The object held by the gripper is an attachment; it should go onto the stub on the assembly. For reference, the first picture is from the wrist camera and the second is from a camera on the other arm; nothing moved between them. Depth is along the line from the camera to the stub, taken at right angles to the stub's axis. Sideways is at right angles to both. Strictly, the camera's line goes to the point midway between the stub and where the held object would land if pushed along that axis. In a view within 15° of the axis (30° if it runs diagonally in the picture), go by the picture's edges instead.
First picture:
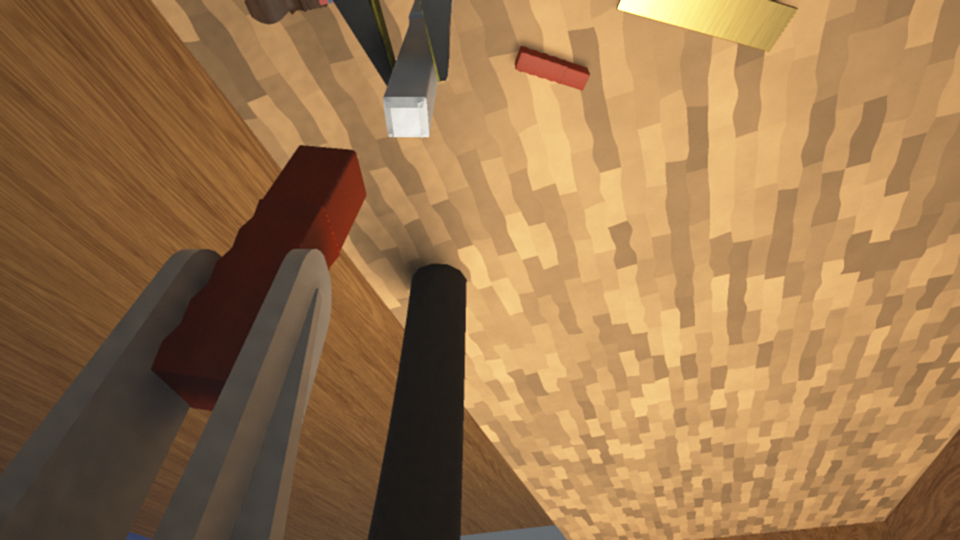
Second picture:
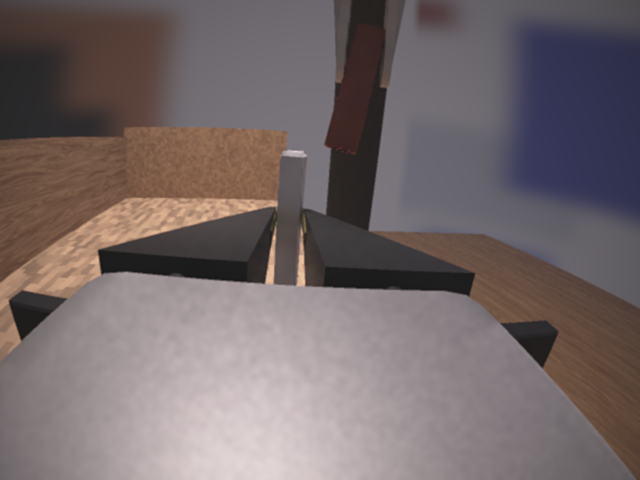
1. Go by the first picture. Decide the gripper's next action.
Swing the attachment's rear end 5° right and 10° towards the camera, pivoting on its leading end. Shift the attachment 12 mm right and 20 mm towards the camera. Then slide it straight on.

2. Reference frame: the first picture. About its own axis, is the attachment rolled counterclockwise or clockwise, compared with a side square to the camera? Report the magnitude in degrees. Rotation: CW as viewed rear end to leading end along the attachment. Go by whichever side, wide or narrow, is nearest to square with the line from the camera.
35° counterclockwise

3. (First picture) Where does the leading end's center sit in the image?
[334, 171]

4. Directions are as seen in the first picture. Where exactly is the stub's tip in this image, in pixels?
[405, 121]

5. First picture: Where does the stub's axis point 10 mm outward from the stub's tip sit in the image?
[400, 141]

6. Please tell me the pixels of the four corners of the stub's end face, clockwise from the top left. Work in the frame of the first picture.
[385, 103], [422, 103], [425, 137], [389, 137]

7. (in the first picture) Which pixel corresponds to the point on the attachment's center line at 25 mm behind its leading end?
[295, 239]

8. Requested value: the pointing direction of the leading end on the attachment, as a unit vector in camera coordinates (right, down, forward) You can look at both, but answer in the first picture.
[0.15, -0.75, 0.64]

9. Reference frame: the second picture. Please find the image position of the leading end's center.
[340, 149]

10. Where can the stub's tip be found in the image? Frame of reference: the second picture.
[294, 151]

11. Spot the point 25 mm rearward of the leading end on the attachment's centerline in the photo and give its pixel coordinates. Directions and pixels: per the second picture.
[353, 100]

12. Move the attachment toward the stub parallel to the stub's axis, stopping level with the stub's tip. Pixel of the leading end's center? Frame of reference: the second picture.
[339, 153]

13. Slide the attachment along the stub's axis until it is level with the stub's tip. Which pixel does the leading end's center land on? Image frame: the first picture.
[335, 167]

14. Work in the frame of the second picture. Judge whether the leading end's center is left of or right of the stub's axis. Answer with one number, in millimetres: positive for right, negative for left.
21

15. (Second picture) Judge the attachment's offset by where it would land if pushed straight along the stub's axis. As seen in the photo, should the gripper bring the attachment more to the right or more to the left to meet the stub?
It should bring it more to the left.
